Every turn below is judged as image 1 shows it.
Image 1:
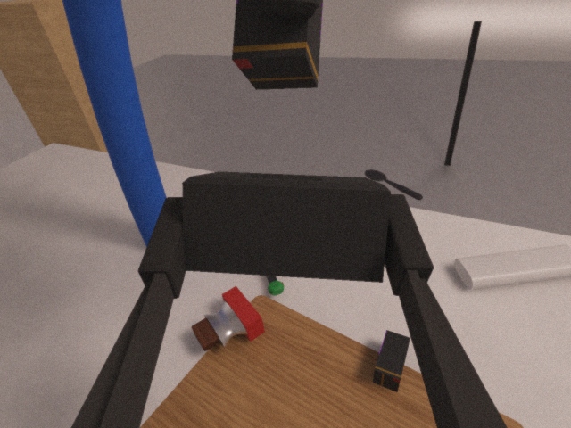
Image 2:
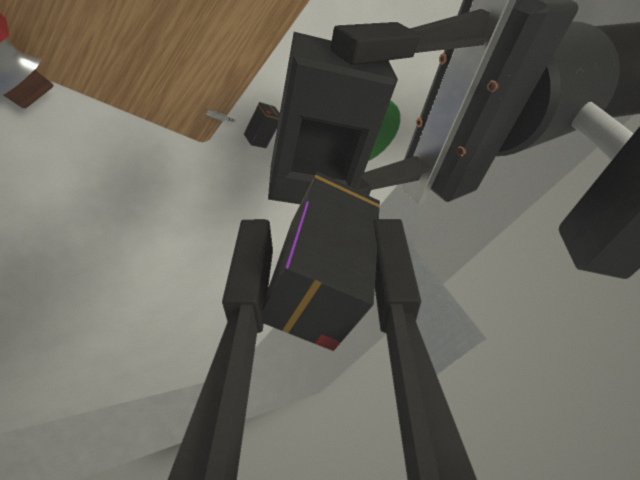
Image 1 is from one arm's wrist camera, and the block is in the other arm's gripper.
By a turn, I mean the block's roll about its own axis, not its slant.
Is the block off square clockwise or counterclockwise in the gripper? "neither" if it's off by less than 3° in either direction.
Counterclockwise
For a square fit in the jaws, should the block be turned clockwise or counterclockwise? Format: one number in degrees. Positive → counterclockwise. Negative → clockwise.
-24
